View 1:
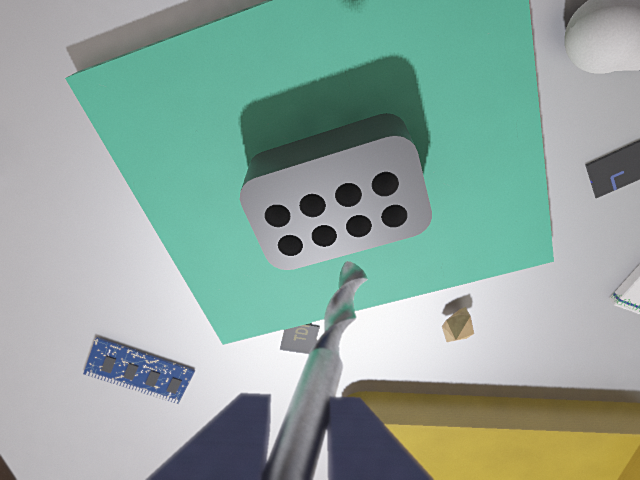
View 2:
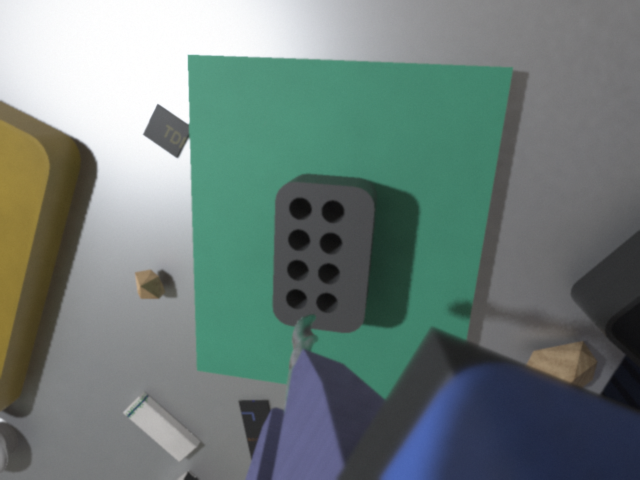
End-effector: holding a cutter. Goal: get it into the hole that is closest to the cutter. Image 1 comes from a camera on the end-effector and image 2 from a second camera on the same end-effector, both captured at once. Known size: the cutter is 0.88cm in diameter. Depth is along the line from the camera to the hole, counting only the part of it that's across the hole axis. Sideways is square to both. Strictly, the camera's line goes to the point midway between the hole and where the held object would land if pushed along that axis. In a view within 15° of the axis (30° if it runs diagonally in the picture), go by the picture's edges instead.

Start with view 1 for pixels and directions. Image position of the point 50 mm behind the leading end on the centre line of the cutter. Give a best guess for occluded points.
[322, 372]

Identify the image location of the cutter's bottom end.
[355, 270]

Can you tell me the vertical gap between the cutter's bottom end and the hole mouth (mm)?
51.6 mm

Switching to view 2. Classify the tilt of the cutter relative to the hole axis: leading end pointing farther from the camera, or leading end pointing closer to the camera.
Farther

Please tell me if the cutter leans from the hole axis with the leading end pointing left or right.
Left

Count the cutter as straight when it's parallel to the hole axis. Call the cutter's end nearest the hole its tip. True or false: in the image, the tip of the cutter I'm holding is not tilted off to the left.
False

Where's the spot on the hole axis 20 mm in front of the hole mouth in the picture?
[322, 289]

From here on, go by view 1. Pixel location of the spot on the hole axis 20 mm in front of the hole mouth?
[350, 219]

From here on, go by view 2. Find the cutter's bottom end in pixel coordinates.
[305, 321]

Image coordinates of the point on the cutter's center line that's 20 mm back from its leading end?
[305, 340]

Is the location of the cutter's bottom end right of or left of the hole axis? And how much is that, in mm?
Left, 1.1 mm

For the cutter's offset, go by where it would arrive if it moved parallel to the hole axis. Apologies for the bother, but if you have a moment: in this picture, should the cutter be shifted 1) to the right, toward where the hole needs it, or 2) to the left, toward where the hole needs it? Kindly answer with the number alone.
1

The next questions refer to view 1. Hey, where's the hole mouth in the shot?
[348, 195]

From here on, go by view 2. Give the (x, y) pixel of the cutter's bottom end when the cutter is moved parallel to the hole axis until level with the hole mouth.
[327, 272]

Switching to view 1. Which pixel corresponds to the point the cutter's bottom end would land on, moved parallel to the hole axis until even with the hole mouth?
[348, 197]

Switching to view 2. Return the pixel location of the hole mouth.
[328, 273]
